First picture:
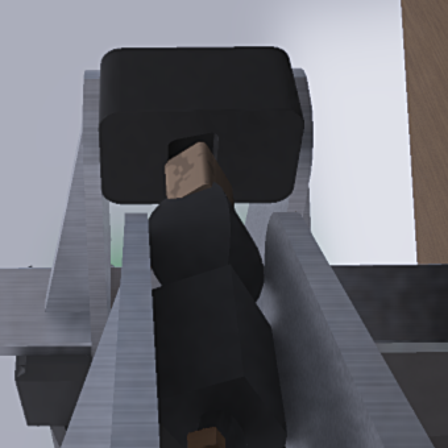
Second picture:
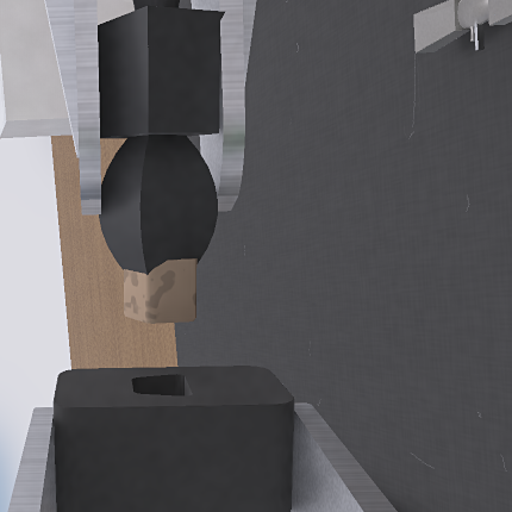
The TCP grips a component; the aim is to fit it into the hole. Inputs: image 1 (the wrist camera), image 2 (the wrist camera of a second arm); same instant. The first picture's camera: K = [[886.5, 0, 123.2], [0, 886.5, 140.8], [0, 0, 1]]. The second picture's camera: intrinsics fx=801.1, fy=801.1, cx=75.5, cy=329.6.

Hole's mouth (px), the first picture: [192, 160]
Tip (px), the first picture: [196, 171]
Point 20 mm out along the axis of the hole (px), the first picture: [200, 257]
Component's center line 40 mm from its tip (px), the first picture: [220, 416]
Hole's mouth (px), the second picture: [160, 384]
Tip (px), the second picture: [156, 317]
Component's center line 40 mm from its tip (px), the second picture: [156, 28]
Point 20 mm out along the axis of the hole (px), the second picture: [159, 242]
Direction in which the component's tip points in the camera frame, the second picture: [0.02, 0.98, 0.19]
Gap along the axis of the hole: 9 mm
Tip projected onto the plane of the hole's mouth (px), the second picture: [156, 374]
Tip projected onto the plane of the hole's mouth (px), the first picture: [193, 132]
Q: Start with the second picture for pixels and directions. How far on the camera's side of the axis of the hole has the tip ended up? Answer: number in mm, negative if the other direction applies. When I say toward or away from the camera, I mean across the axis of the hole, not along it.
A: -6
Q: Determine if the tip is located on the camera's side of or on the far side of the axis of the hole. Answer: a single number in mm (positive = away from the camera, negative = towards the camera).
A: 6
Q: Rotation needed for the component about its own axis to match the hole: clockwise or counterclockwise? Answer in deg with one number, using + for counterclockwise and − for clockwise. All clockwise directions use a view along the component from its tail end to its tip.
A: -26
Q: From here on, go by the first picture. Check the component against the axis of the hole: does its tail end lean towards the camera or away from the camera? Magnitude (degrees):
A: 0°
